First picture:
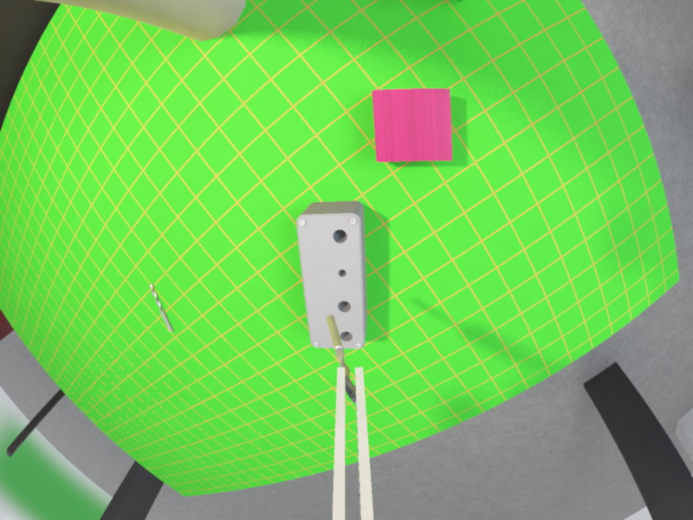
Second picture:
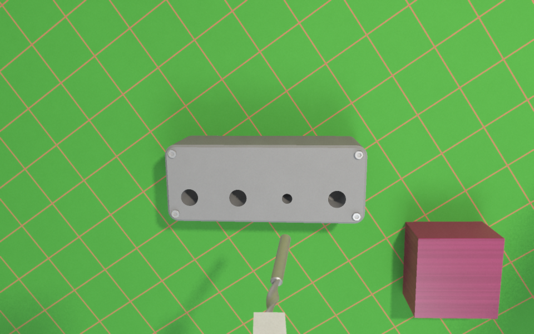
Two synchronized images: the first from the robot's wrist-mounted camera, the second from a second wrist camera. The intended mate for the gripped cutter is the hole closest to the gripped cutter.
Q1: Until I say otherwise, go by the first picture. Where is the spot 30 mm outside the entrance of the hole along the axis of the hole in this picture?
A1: [337, 290]

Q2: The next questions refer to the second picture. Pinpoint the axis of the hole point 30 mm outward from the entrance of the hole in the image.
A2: [285, 213]

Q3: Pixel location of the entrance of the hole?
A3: [287, 198]

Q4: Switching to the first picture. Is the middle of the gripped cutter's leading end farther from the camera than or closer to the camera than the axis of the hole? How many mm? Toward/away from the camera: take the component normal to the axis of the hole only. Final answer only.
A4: 0.8 mm closer

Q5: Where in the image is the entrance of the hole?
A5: [342, 273]

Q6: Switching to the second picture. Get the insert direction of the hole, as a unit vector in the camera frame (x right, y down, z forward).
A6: [0.07, -0.20, 0.98]

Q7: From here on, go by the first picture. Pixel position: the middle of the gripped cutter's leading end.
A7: [330, 317]

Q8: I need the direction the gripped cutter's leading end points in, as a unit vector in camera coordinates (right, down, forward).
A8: [-0.22, -0.46, 0.86]

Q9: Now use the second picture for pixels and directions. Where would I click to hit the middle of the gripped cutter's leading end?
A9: [285, 237]

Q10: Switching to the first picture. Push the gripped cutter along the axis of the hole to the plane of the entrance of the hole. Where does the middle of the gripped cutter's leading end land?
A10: [342, 272]

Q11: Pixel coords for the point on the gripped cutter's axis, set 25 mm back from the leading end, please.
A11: [337, 344]

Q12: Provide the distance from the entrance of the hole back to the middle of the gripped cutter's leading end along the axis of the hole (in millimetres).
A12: 67.3

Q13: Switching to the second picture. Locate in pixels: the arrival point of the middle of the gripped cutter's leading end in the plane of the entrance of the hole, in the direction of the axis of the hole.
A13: [288, 198]

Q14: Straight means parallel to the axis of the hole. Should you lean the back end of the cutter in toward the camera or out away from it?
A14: toward
